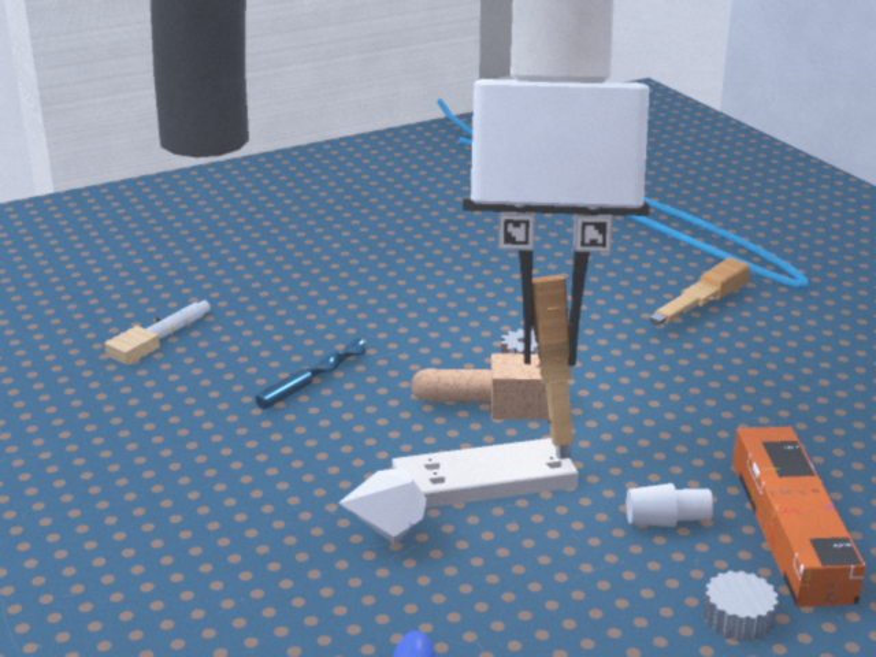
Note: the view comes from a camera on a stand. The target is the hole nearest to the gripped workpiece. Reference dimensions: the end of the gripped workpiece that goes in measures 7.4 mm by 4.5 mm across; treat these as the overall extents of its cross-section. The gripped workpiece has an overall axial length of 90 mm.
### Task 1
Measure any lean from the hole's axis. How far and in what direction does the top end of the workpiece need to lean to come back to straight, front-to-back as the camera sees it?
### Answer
18.6° toward the camera
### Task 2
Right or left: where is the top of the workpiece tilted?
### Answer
left
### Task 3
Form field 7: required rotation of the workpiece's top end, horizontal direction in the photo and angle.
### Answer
Right, 8.8°
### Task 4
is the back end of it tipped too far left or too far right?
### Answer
left
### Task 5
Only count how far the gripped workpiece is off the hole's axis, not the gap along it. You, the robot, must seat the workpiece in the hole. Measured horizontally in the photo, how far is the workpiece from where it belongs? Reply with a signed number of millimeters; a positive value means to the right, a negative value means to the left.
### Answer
+4.5 mm
